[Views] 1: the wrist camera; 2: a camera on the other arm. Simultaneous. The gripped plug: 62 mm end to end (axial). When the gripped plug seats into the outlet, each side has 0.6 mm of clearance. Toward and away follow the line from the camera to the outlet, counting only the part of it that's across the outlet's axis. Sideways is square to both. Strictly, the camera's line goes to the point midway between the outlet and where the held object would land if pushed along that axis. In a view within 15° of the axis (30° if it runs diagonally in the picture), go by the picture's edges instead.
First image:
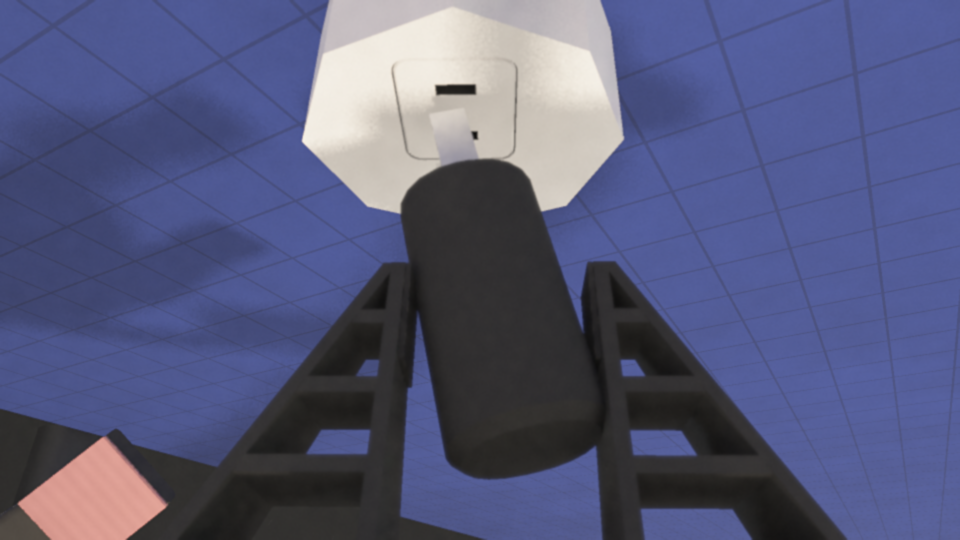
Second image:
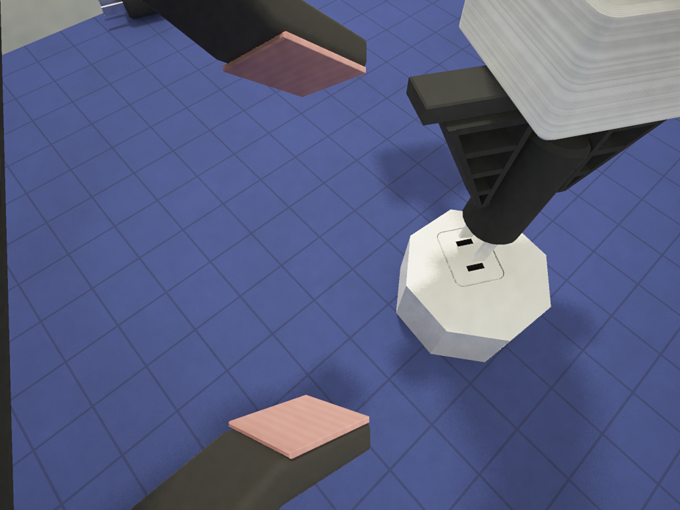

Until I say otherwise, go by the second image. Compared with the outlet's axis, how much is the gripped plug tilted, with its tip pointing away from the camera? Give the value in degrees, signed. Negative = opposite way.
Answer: -13
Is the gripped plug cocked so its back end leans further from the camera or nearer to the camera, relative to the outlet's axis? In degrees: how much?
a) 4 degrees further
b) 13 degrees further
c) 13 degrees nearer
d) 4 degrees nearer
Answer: b
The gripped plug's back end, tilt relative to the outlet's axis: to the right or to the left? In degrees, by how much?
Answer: 5 degrees right
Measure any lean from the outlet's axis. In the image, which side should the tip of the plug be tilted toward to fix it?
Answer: Right
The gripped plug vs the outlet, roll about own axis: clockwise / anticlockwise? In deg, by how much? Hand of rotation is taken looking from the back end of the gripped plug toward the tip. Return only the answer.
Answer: 0 degrees
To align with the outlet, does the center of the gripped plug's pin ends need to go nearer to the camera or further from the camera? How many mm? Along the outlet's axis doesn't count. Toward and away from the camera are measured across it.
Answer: 1 mm further
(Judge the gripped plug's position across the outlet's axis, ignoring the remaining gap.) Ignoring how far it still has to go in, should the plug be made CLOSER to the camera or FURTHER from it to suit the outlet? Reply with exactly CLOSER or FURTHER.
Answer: FURTHER
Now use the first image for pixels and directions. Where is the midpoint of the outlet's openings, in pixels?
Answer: [457, 113]
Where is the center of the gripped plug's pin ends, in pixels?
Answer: [449, 138]
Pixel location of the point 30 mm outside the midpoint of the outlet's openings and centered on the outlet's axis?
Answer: [452, 247]
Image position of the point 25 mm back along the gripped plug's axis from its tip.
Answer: [476, 242]
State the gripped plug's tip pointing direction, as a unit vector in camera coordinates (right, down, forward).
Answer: [-0.21, -0.80, 0.56]
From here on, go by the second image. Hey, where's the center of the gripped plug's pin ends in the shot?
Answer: [470, 248]
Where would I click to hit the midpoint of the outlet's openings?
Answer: [469, 254]
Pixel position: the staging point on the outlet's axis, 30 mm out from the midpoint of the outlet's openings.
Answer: [492, 215]
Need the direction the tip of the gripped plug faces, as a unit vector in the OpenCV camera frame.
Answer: [-0.21, 0.60, 0.77]
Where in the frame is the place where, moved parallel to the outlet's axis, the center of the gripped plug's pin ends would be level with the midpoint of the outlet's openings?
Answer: [467, 255]
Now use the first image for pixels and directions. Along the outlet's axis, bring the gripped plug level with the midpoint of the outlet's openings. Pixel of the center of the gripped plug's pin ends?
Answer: [450, 114]
